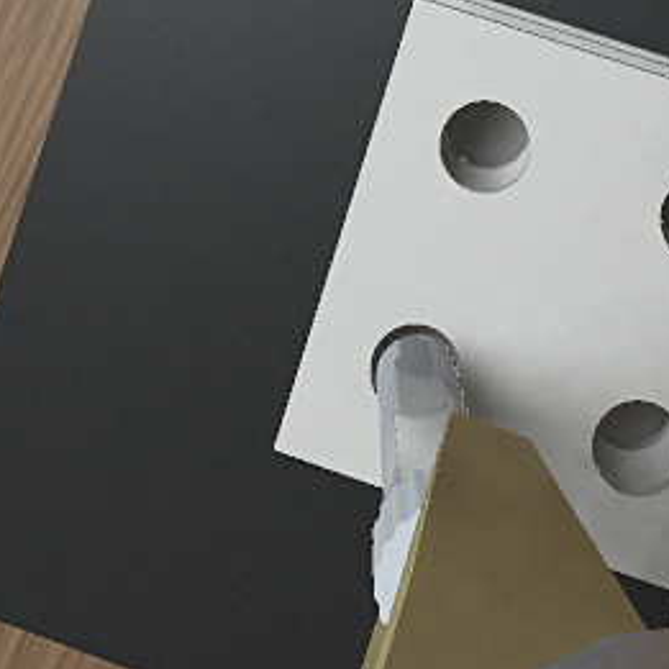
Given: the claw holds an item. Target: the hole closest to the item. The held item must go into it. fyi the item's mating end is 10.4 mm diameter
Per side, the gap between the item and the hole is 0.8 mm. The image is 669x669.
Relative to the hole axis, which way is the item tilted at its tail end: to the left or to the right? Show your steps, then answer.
Tip at (416, 374)
30 mm back along its center line: (430, 462)
If it were straight, that would be at (390, 480)
The difference has a component of 34.8 px to the right
At about 9.49 px/mm, that's 34.8 / 9.49 = 3.7 mm
Its tail end leans asin(3.7 / 30) = 7° that way, so its tip points to the left
Answer: Right
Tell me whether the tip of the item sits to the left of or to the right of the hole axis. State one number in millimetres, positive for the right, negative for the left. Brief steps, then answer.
Tip at (416, 374), hole at (415, 371)
Gap along the axis ≈ 3.0 mm
Pushed straight in, it lands at (418, 366)
Its miss has a component of 1.3 px to the right
Scale that way ≈ 7.71 px/mm
Offset = 1.3 / 7.71 = 0.2 mm
Answer: +0.2
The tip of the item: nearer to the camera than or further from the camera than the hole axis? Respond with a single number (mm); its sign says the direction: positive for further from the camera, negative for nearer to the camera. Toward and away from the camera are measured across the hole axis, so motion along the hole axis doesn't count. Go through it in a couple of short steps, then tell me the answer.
Tip at (416, 374), hole at (415, 371)
Gap along the axis ≈ 3.0 mm
Pushed straight in, it lands at (418, 366)
Its miss has a component of 5.3 px nearer to the camera
Scale that way ≈ 7.87 px/mm
Offset = 5.3 / 7.87 = 0.7 mm
Answer: -0.7
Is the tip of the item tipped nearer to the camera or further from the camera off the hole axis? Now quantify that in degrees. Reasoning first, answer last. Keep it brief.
Tip at (416, 374)
30 mm back along its center line: (430, 462)
If it were straight, that would be at (390, 480)
The difference has a component of 26.9 px nearer to the camera
At about 9.73 px/mm, that's 26.9 / 9.73 = 2.8 mm
Its tail end leans asin(2.8 / 30) = 5° that way, so its tip points further from the camera
Answer: 5° further
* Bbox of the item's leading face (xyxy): [379, 336, 452, 413]
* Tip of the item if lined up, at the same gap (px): (413, 379)
